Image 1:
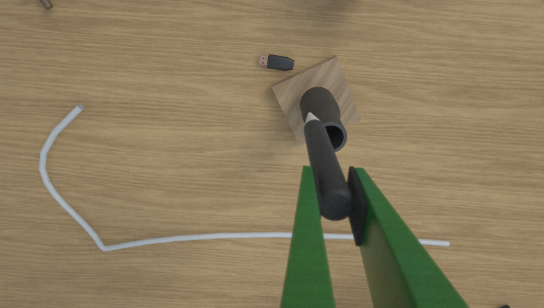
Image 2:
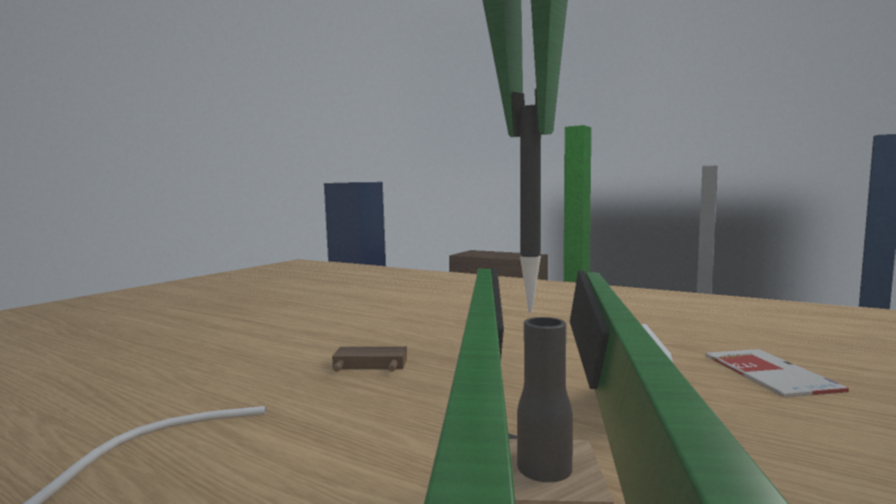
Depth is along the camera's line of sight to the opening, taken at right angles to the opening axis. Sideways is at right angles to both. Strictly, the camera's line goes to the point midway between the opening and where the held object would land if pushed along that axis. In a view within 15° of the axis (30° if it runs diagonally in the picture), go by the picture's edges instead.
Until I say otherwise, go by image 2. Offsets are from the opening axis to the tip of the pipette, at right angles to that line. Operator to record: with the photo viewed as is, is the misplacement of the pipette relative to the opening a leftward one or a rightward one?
Leftward
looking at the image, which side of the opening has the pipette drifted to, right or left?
left
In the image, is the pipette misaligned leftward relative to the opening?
Yes
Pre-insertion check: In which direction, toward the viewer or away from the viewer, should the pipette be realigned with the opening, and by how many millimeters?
Toward the viewer, 18.3 mm
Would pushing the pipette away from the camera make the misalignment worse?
Yes
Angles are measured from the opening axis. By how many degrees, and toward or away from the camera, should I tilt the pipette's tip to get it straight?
2.6 degrees, away from the camera.
